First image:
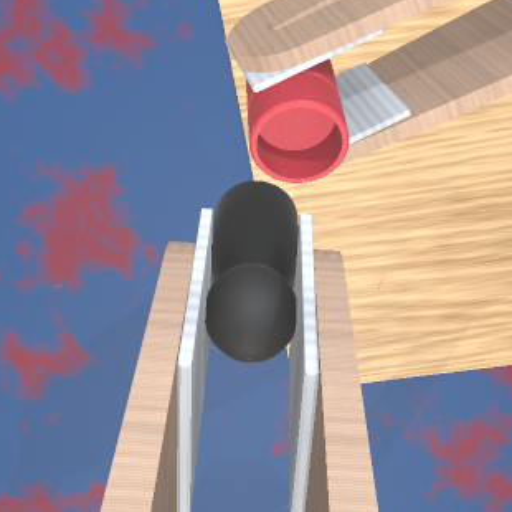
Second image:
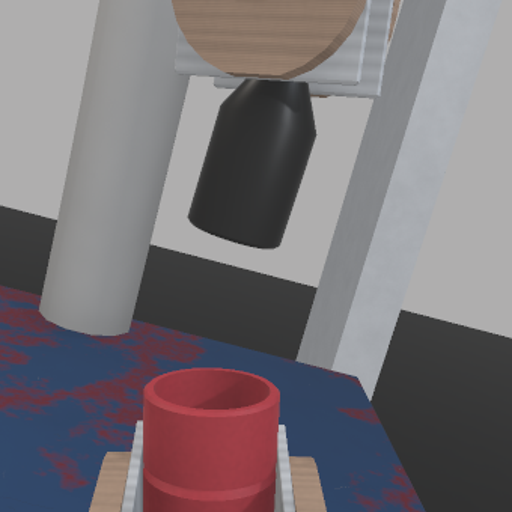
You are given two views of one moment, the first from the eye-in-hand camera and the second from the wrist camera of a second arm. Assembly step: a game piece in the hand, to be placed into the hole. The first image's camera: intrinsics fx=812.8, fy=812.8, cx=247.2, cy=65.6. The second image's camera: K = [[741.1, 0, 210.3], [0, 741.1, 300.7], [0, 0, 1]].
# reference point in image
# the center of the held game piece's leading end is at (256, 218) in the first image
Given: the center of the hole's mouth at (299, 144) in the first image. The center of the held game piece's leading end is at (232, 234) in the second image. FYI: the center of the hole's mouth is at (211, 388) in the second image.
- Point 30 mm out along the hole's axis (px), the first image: (317, 269)
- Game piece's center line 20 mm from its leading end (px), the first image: (252, 286)
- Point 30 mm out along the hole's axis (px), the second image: (218, 140)
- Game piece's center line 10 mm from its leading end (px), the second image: (256, 158)
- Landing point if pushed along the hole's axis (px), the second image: (228, 369)
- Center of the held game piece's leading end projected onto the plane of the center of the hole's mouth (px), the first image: (252, 148)

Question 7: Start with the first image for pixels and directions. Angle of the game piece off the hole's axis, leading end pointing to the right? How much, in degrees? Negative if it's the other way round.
1.9

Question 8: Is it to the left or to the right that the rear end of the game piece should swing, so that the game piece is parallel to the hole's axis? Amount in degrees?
1.9° right

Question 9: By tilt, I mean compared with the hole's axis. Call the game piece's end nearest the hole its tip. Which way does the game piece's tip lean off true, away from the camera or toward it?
Away

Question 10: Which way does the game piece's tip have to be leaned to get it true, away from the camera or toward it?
Toward

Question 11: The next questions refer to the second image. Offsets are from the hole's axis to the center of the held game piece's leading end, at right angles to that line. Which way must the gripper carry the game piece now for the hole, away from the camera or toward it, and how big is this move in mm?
Toward the camera, 7.7 mm.

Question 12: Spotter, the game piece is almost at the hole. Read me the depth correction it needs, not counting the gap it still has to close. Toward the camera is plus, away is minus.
+7.7 mm

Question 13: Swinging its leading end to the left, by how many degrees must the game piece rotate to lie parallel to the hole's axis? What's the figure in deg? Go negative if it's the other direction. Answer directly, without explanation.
-15.3

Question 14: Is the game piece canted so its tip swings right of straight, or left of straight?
Left
